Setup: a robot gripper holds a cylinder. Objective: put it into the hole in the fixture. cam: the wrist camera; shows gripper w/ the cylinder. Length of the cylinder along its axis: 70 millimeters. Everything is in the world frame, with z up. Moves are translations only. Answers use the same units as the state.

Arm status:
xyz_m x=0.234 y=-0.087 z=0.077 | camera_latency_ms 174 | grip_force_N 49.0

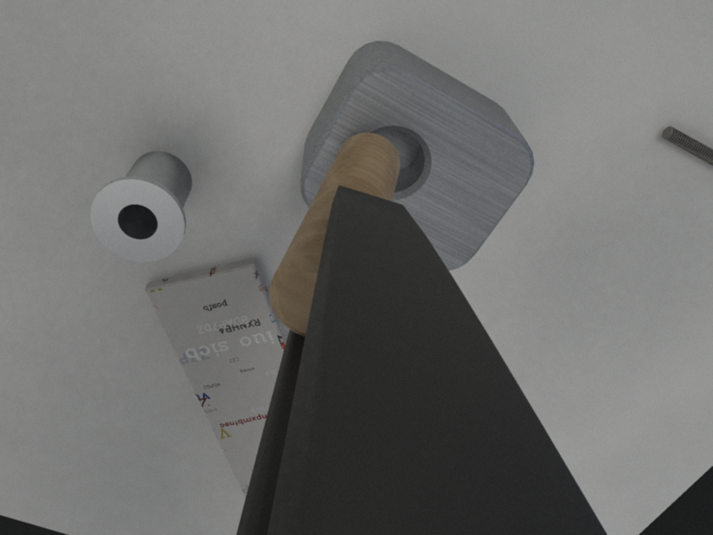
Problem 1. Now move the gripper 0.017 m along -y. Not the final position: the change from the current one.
x=0.000 y=-0.017 z=0.000
